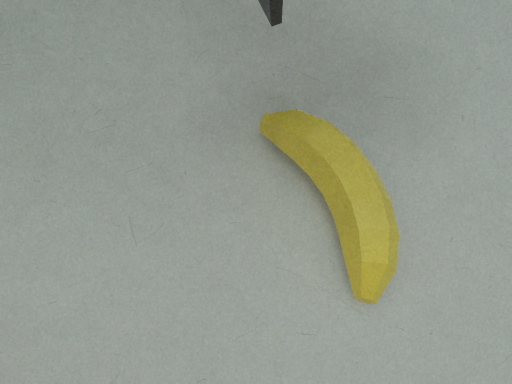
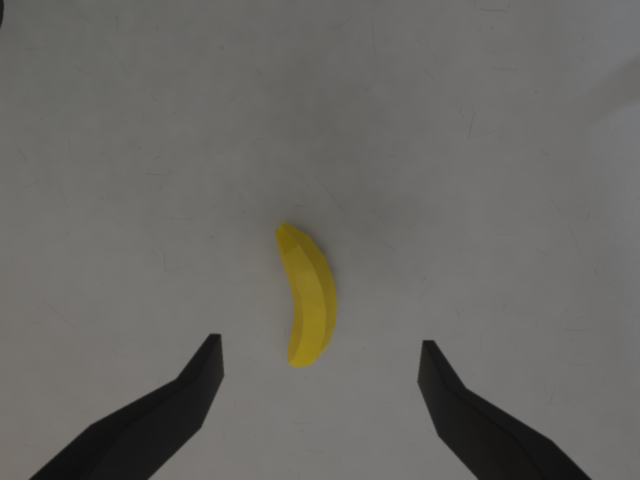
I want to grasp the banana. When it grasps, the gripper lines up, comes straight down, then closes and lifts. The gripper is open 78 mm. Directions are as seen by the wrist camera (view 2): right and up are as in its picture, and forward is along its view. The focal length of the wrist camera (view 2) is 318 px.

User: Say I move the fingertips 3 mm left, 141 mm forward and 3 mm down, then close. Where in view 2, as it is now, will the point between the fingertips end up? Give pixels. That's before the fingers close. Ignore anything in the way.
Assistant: [316, 299]

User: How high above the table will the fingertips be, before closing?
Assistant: 7 mm

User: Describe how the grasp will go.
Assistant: It's held firmly, and lifts cleanly.

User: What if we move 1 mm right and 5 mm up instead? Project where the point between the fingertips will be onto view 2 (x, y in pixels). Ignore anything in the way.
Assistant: [322, 346]

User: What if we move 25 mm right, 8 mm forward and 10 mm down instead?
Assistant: [381, 375]
